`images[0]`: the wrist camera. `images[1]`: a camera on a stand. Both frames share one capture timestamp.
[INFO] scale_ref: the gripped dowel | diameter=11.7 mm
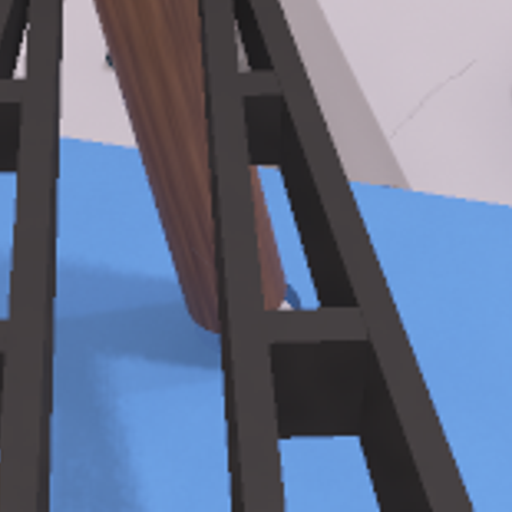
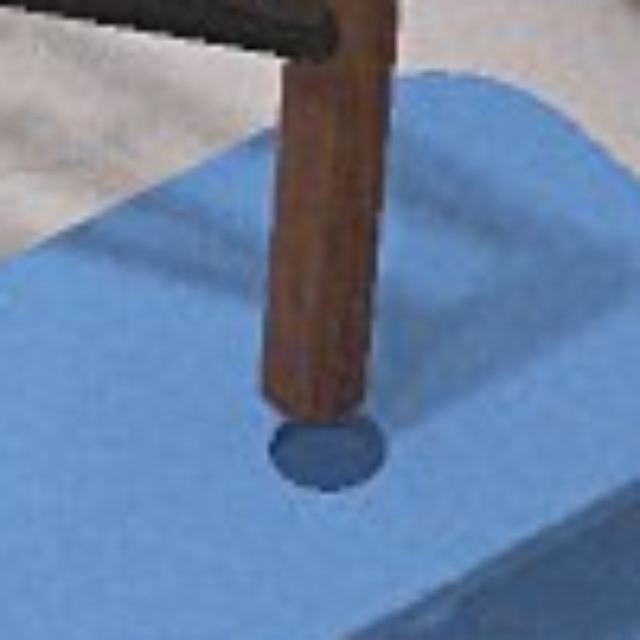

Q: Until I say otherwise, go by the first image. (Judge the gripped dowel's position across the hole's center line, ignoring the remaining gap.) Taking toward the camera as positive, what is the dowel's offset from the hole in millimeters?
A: 3 mm
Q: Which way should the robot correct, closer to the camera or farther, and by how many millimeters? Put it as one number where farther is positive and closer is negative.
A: +3 mm
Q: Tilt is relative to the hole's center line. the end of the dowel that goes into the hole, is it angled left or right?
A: right
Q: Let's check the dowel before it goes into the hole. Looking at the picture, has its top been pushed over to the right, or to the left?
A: Left
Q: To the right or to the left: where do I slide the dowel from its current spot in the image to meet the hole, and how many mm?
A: To the right, 1 mm
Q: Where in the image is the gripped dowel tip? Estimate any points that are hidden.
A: (237, 296)
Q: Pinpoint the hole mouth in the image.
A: (246, 312)
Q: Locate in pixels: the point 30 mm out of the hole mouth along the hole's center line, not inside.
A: (232, 116)
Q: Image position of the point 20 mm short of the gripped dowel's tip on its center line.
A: (201, 169)
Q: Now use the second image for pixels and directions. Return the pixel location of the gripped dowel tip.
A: (311, 395)
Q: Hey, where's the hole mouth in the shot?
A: (328, 449)
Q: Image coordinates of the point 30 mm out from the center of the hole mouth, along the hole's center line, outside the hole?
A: (327, 249)
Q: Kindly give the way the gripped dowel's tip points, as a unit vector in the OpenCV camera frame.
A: [-0.07, 0.82, 0.57]
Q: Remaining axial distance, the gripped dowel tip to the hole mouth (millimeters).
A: 6 mm
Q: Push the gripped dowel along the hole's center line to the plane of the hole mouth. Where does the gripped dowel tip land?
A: (312, 433)
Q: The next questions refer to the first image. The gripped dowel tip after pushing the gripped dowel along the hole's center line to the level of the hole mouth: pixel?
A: (240, 332)
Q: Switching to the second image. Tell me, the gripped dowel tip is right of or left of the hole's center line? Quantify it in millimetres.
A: 2 mm left
